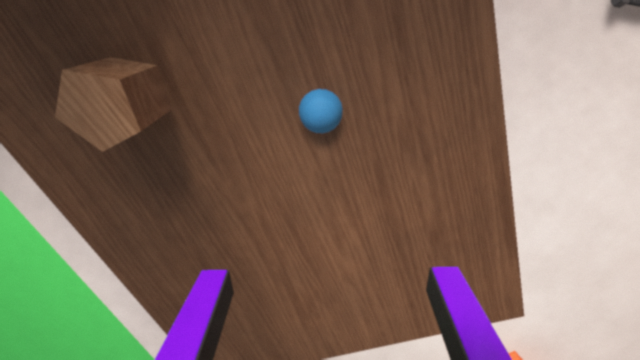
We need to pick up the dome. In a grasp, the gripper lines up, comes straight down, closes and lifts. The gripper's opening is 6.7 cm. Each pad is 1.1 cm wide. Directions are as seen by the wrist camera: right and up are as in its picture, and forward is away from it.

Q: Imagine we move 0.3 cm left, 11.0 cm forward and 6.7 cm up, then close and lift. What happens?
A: It slips out as the fingers close.
